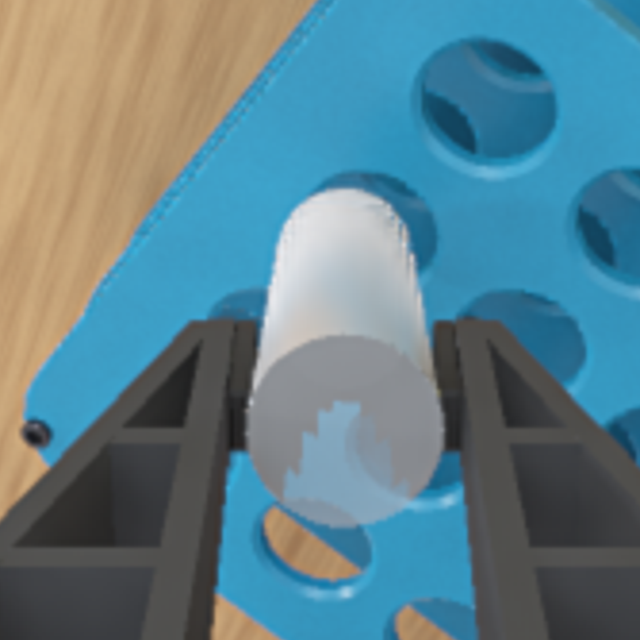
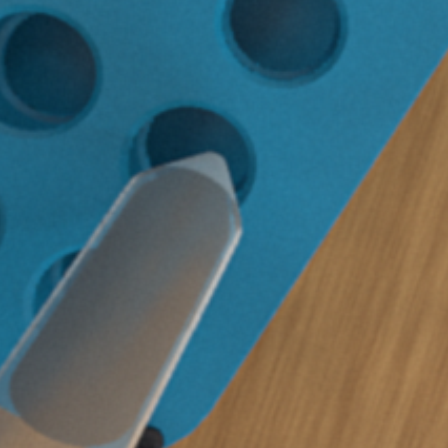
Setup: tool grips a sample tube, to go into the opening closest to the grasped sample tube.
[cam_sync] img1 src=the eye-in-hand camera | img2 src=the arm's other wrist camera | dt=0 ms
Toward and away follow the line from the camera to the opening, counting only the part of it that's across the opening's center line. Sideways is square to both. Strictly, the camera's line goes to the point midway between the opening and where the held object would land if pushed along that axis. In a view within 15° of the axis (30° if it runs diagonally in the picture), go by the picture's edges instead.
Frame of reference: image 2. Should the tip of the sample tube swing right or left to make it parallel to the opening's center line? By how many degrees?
14.1° left
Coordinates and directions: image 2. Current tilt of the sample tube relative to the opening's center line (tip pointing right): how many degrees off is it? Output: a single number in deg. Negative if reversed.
14.1
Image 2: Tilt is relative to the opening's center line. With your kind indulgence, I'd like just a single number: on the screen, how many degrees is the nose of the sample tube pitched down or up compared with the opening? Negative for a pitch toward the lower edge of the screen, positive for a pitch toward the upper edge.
+22.2°
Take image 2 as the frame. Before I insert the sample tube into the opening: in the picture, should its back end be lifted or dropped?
Lifted
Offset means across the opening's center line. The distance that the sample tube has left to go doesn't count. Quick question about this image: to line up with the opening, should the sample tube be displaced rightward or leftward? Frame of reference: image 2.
It should be displaced leftward.
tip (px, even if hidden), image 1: [344, 235]
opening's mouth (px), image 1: [371, 235]
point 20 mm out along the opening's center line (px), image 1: [329, 318]
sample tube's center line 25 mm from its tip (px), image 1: [344, 271]
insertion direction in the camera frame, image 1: [0.27, -0.56, 0.78]
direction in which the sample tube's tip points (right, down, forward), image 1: [0.00, -0.24, 0.97]
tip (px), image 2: [212, 164]
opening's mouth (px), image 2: [188, 164]
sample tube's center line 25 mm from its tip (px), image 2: [156, 258]
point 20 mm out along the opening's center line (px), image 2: [177, 183]
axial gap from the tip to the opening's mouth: 1.0 mm
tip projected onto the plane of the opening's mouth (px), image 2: [212, 163]
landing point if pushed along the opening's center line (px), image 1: [347, 231]
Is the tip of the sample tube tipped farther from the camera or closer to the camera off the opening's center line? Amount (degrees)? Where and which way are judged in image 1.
26.3° farther
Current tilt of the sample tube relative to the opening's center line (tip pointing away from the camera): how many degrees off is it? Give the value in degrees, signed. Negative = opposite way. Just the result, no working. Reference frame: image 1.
26.3
